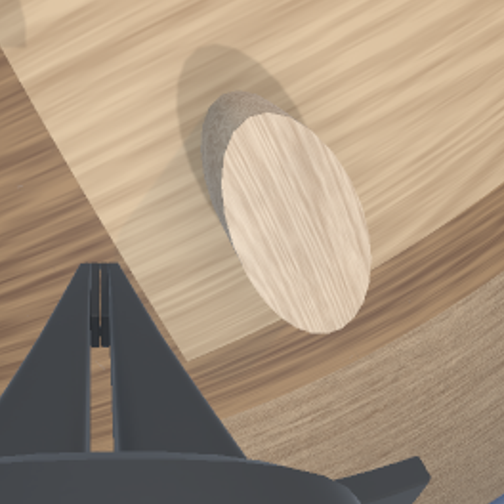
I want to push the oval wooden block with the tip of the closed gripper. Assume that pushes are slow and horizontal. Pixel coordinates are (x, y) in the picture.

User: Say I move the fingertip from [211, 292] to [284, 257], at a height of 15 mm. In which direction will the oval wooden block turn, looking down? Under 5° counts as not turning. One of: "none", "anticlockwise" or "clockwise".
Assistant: anticlockwise
